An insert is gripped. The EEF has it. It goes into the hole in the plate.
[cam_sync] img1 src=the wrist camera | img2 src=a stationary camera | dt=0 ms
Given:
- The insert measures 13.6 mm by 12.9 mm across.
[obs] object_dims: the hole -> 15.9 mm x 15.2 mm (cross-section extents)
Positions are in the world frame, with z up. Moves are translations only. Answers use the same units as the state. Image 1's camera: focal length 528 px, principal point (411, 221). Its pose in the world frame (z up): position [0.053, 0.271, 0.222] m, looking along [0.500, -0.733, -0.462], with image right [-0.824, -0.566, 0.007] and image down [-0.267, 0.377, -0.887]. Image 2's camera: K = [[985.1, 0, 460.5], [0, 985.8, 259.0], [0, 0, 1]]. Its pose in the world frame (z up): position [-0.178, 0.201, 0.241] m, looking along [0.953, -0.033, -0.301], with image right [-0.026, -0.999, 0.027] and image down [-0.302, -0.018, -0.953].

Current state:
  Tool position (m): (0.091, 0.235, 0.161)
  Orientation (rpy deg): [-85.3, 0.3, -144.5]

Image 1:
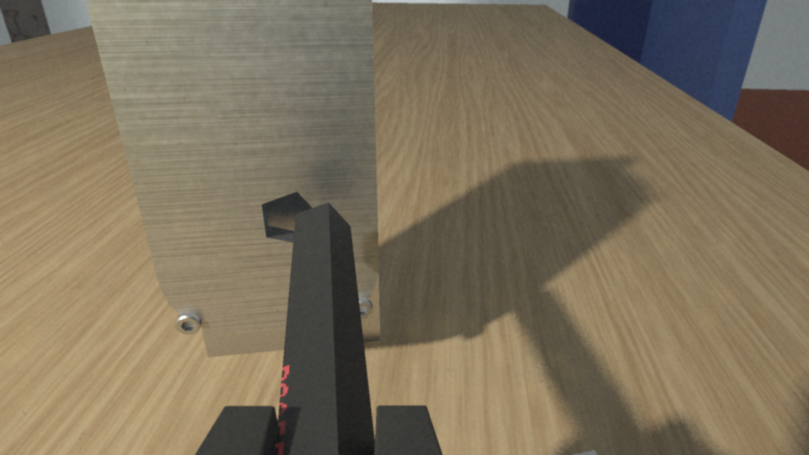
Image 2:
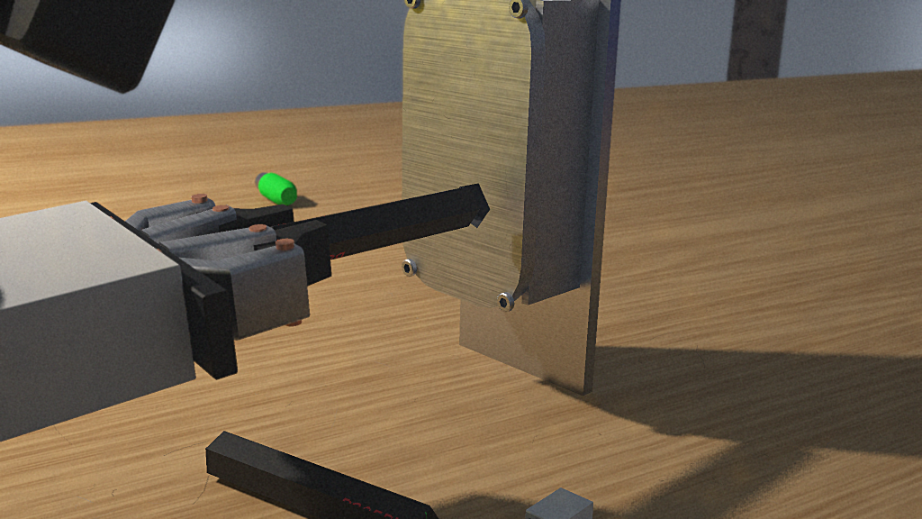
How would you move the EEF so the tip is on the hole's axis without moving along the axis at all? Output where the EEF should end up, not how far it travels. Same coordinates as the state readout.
(0.097, 0.241, 0.158)
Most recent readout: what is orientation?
[-85.3, 0.3, -144.5]
